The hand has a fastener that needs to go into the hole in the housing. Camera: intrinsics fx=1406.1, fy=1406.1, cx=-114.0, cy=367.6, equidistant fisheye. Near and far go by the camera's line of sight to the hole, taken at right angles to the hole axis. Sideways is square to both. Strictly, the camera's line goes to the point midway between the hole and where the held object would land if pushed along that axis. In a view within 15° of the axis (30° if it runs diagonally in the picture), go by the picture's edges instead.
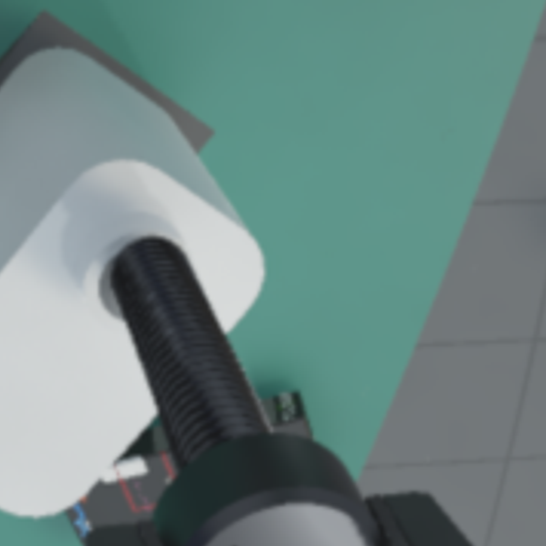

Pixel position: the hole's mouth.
(141, 284)
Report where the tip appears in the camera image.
(149, 271)
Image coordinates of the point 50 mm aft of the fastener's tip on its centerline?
(233, 470)
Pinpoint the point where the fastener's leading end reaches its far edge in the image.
(164, 303)
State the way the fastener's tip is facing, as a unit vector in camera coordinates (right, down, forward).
[-0.03, -0.50, 0.87]
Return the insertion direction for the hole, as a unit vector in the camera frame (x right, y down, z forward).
[-0.07, -0.51, 0.86]
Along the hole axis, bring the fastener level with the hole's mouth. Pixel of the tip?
(143, 260)
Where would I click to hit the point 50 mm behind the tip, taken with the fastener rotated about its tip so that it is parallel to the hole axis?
(249, 474)
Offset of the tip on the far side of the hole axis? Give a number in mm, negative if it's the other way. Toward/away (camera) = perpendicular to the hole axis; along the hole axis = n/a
-3
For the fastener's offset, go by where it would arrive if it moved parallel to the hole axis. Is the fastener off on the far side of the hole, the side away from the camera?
No
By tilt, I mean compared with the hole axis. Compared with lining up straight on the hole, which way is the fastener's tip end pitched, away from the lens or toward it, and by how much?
Away from the lens, 2°
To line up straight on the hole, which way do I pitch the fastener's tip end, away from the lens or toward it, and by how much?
Toward the lens, 2°
